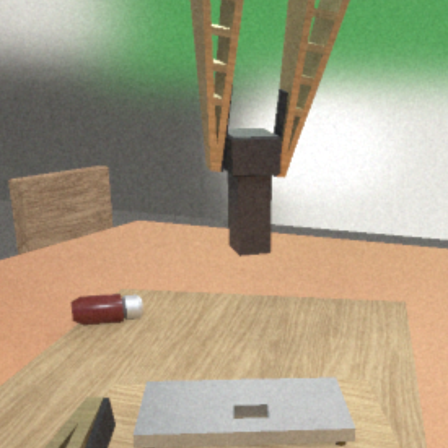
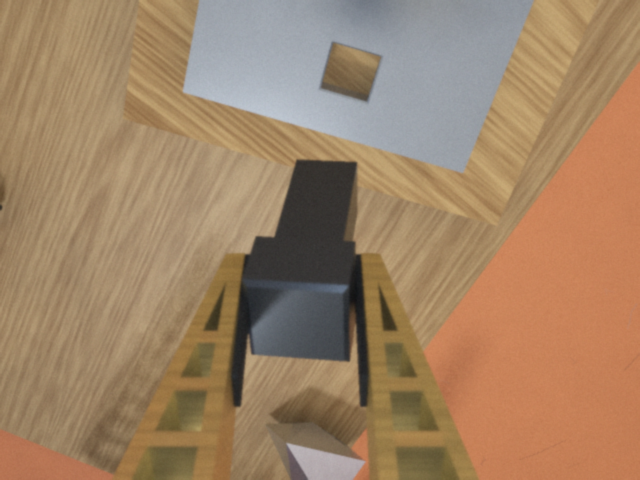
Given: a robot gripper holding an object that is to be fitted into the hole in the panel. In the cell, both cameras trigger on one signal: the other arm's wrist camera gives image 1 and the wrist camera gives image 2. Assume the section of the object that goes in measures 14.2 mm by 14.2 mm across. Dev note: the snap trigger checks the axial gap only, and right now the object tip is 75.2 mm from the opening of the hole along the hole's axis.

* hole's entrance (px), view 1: (250, 410)
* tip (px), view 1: (249, 250)
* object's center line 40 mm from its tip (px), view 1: (249, 153)
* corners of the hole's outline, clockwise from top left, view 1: (233, 404), (266, 403), (268, 417), (234, 418)
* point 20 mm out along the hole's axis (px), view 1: (250, 370)
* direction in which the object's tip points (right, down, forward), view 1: [-0.04, 0.88, 0.48]
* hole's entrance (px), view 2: (350, 73)
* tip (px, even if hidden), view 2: (328, 184)
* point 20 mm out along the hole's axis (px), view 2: (345, 96)
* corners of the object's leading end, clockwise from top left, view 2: (299, 160), (354, 162), (355, 208), (302, 205)
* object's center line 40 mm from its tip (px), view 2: (303, 296)
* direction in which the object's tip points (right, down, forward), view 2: [0.13, -0.61, 0.78]
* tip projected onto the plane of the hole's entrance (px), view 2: (350, 74)
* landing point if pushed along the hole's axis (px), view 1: (251, 410)
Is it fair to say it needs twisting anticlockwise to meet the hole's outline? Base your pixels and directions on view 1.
No
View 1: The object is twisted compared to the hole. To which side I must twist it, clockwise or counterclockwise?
Clockwise
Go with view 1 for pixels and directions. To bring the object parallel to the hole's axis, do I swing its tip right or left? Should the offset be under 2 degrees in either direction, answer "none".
none
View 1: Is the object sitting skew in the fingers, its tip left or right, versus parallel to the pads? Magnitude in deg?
right, 7 degrees
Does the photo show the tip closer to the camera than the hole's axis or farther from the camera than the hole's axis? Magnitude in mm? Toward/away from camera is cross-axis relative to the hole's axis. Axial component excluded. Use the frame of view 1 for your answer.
0 mm
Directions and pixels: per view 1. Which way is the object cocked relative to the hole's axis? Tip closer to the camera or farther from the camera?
farther
